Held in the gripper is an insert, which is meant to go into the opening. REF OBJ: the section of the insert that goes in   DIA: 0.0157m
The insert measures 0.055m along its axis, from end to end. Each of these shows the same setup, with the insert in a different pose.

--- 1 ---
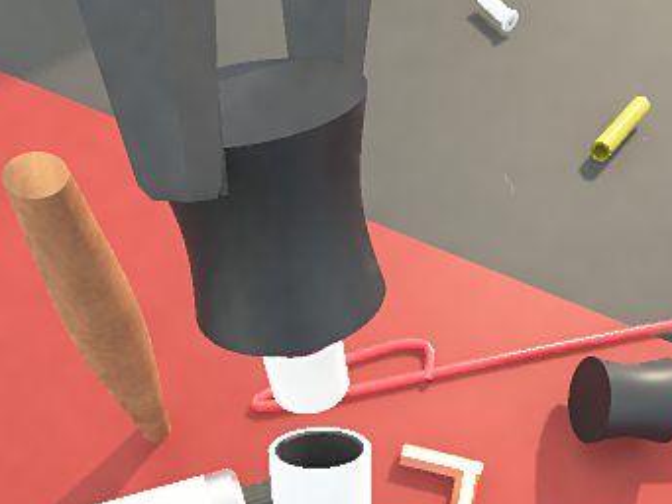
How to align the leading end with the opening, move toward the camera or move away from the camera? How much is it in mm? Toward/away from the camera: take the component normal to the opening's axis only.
Toward, 2 mm
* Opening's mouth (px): (319, 448)
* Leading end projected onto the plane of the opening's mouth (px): (314, 444)

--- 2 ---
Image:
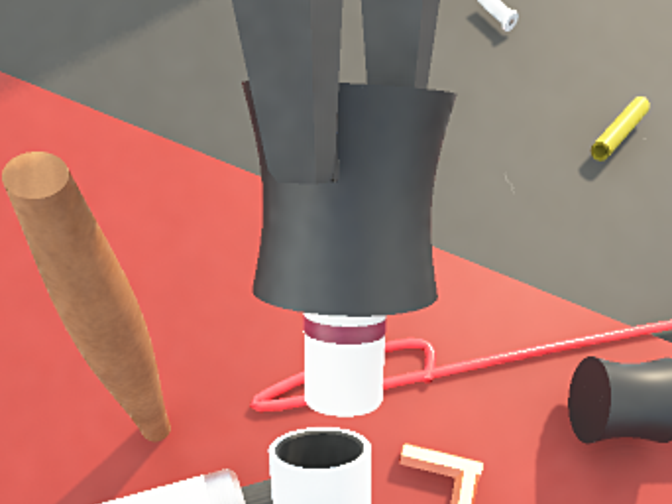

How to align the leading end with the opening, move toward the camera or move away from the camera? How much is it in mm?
Away, 2 mm
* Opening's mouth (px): (319, 448)
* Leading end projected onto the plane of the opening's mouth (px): (344, 450)

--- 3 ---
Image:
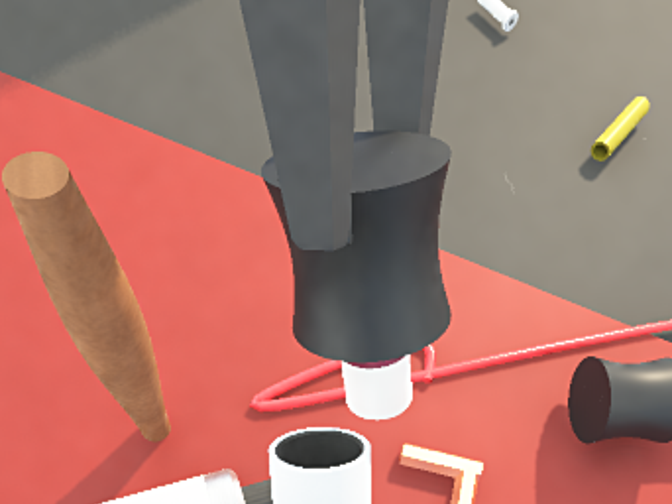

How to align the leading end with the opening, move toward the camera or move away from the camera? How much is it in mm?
Toward, 19 mm
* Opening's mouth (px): (319, 448)
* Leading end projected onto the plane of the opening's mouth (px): (379, 412)

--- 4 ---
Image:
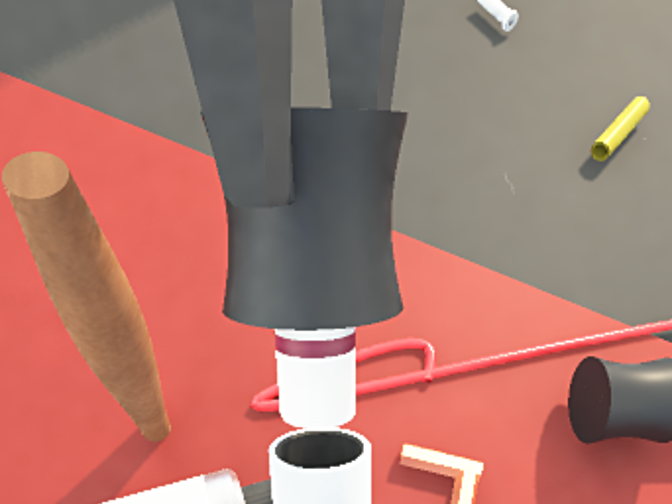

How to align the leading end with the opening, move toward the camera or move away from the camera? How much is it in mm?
0 mm
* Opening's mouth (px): (319, 448)
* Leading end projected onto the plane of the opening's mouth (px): (319, 448)

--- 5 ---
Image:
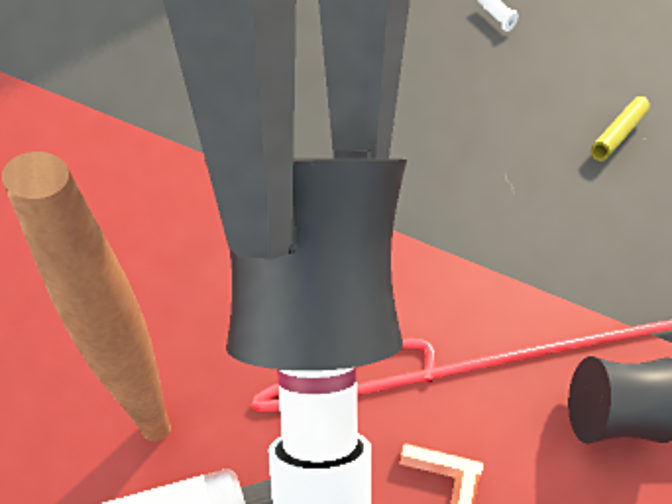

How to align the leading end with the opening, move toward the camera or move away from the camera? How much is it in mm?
Away, 1 mm
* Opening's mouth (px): (319, 448)
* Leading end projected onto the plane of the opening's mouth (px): (320, 449)

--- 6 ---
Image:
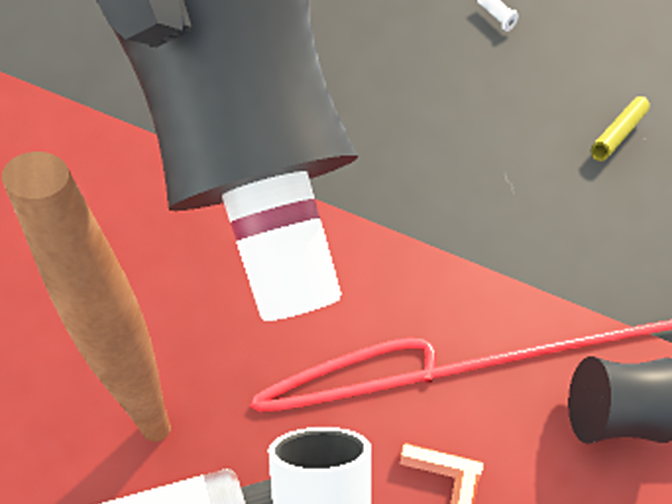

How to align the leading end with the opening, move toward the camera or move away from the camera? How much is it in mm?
Away, 1 mm
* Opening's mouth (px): (319, 448)
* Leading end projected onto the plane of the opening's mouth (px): (309, 451)

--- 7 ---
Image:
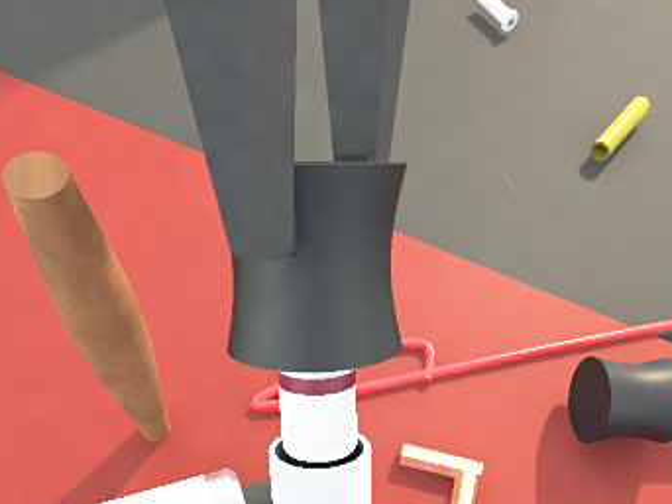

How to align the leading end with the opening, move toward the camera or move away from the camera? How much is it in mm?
0 mm
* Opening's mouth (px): (319, 448)
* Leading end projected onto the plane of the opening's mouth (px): (320, 447)

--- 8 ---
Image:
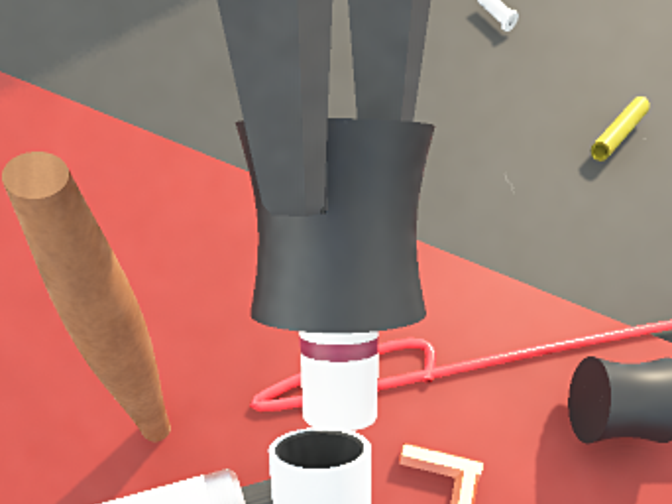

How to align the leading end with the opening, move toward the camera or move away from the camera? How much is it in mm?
Toward, 2 mm
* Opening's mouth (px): (319, 448)
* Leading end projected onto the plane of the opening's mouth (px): (341, 444)
